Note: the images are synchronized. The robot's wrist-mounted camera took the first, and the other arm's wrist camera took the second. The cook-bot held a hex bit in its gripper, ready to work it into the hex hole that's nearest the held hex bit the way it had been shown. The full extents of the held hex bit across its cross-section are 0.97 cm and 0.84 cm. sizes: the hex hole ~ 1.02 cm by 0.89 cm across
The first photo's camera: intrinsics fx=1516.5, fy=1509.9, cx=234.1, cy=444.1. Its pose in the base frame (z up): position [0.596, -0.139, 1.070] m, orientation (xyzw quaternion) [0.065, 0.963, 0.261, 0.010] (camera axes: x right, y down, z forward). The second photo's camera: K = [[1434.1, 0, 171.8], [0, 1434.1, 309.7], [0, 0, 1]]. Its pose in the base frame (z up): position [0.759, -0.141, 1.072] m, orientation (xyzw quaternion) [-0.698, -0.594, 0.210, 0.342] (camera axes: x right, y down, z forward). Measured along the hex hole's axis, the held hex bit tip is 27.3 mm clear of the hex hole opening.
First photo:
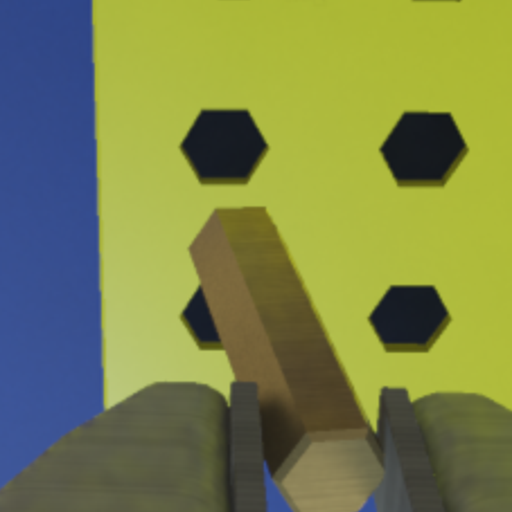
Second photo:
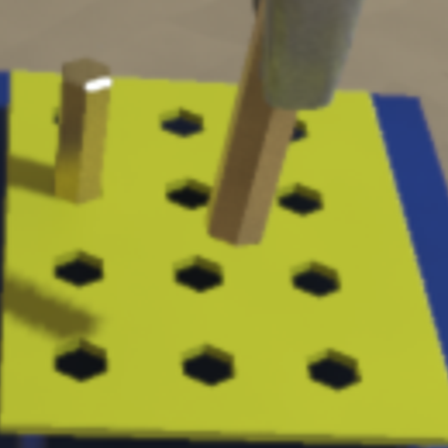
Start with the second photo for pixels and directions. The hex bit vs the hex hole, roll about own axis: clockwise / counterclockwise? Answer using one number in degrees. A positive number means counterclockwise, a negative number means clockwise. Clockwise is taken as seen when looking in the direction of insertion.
-2
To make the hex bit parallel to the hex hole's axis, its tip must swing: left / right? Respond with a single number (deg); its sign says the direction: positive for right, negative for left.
4
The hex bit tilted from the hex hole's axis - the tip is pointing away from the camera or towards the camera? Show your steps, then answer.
If it were straight, the hex bit would be seen about 51° from end-on
It's seen about 63° from end-on
Its back end leans 63 - 51 = 12° away from the camera, so its tip points towards the camera
Answer: towards
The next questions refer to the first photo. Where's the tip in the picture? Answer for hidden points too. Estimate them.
(236, 243)
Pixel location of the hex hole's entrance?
(224, 147)
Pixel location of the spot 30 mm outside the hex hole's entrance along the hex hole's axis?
(227, 253)
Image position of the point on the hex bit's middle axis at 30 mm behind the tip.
(311, 424)
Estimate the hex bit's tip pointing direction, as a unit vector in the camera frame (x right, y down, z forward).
[-0.20, -0.59, 0.78]
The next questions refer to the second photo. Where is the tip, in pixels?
(231, 233)
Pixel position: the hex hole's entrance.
(208, 364)
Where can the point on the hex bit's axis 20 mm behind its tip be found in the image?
(263, 114)
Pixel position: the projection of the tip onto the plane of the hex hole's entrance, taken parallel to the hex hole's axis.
(208, 360)
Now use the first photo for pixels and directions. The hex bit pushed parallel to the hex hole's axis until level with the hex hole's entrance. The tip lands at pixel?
(232, 148)
